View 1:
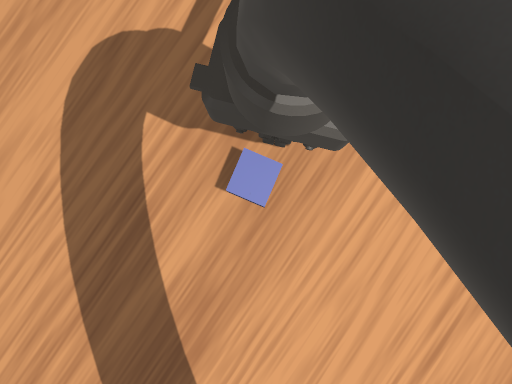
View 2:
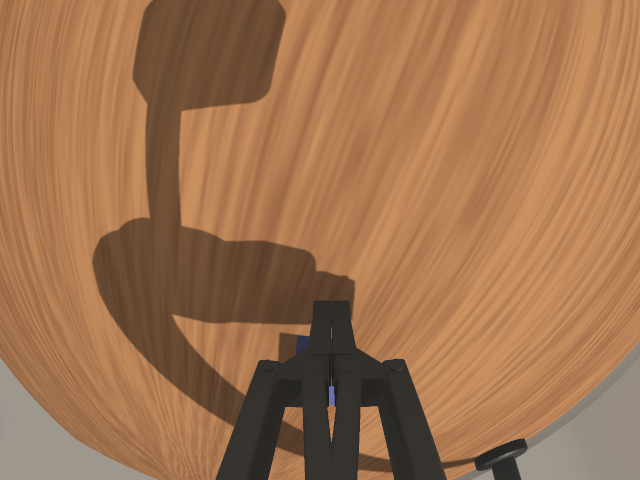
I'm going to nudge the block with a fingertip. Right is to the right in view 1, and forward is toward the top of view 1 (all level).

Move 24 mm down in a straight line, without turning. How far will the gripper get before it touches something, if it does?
About 9 mm
